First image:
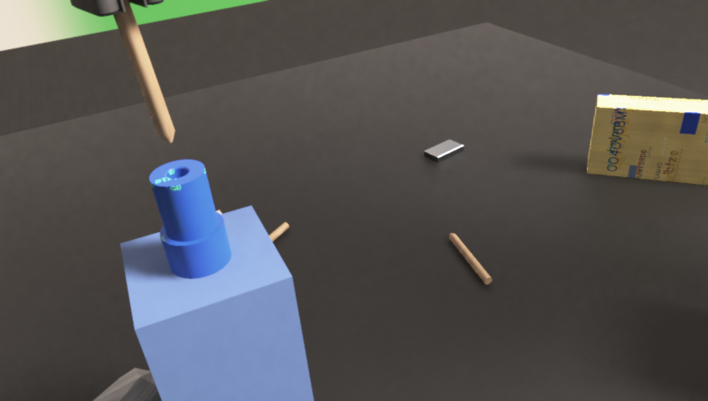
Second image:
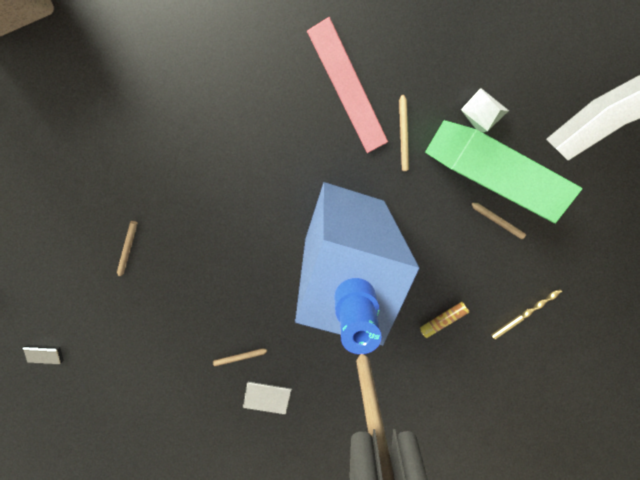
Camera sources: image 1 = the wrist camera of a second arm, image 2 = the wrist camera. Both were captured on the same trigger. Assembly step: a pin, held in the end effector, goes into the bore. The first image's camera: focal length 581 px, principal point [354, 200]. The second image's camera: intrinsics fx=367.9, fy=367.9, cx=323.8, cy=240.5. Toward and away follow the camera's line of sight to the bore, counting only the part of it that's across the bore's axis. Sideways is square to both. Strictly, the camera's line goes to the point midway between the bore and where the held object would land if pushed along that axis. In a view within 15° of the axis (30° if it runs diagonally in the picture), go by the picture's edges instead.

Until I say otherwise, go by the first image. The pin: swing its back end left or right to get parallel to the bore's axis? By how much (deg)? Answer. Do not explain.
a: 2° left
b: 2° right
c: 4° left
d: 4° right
d

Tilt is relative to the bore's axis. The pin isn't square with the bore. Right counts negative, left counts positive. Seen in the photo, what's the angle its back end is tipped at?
4°

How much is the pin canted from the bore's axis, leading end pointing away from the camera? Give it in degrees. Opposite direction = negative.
-3

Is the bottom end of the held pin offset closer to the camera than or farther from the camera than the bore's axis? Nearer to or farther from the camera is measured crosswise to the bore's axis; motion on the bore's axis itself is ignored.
Farther
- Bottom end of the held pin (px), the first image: [169, 142]
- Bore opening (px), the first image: [177, 172]
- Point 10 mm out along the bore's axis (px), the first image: [169, 143]
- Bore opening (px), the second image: [361, 338]
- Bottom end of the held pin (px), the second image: [362, 355]
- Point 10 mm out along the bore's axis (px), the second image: [363, 353]
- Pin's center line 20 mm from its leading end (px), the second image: [369, 396]
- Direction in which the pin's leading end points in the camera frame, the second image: [-0.05, -0.46, 0.89]
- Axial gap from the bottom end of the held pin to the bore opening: 10.0 mm
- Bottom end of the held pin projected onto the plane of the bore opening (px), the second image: [359, 339]
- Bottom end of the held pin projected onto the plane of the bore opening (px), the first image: [177, 170]
